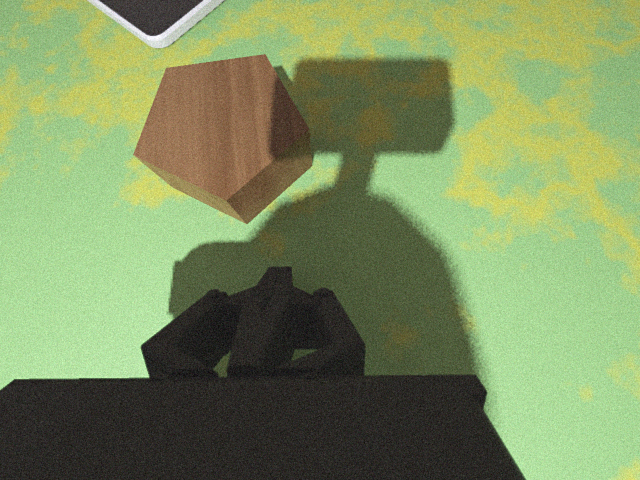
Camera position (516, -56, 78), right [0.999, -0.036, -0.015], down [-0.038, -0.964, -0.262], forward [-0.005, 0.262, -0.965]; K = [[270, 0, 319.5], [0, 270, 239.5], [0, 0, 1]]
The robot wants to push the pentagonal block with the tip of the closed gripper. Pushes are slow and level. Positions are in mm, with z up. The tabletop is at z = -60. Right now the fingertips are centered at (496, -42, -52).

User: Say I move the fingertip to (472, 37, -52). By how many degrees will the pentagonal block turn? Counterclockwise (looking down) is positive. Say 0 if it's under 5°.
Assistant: 0

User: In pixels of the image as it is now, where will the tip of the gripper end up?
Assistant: (239, 144)

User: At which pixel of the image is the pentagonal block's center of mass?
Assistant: (231, 139)
